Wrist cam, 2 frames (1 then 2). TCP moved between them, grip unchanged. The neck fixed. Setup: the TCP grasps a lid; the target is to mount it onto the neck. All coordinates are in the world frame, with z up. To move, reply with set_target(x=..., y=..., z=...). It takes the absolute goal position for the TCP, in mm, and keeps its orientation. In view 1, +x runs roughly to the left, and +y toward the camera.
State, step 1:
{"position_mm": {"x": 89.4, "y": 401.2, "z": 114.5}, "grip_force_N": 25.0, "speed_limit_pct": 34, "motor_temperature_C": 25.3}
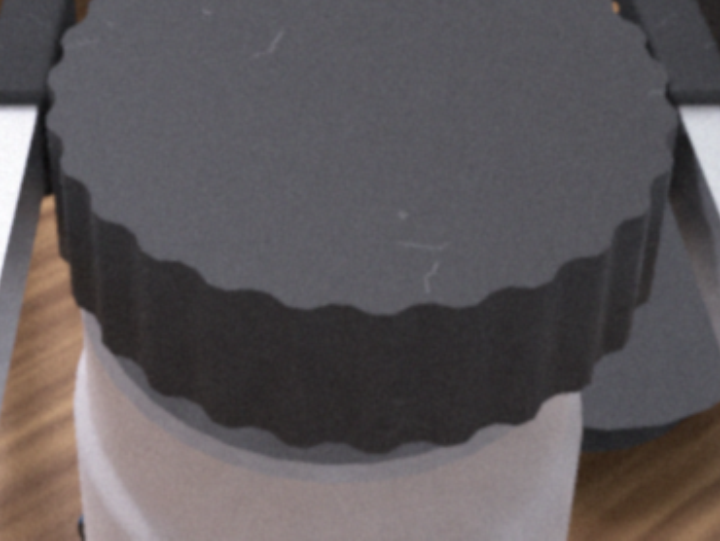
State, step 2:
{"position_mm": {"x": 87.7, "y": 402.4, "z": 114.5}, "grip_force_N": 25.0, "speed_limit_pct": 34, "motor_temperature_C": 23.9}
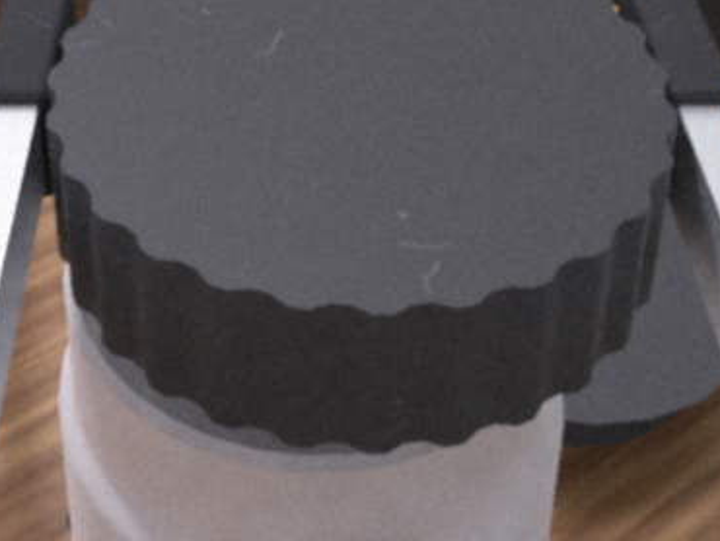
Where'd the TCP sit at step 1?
{"x": 89.4, "y": 401.2, "z": 114.5}
